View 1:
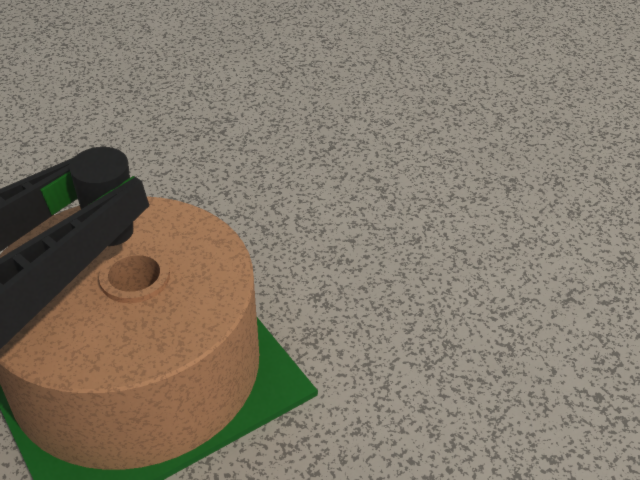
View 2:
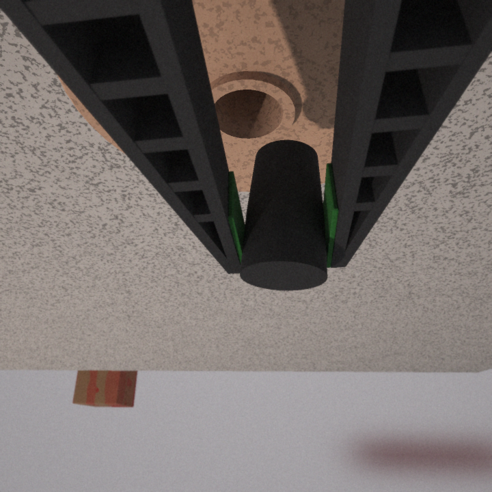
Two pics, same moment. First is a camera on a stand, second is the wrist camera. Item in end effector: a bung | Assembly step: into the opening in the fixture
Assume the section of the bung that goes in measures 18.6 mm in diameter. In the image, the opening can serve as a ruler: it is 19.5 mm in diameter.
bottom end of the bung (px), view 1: [111, 231]
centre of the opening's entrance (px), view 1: [134, 273]
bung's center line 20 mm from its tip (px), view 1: [104, 190]
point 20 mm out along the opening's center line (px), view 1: [125, 233]
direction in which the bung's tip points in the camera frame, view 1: [-0.04, 0.71, 0.70]
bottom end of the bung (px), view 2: [286, 159]
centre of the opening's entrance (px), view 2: [247, 115]
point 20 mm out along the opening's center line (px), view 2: [246, 178]
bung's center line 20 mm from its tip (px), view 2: [284, 229]
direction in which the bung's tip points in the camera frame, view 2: [0.06, -0.92, 0.40]
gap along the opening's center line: 14.7 mm
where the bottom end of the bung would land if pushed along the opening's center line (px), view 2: [284, 113]
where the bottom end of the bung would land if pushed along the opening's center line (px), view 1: [118, 259]
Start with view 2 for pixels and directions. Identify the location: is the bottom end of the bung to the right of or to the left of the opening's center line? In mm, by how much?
10.3 mm right
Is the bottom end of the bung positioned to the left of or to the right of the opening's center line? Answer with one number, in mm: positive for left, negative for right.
-10.3
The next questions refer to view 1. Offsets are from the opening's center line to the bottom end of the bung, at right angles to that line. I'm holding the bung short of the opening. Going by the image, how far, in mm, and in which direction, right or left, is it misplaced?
4.6 mm, left
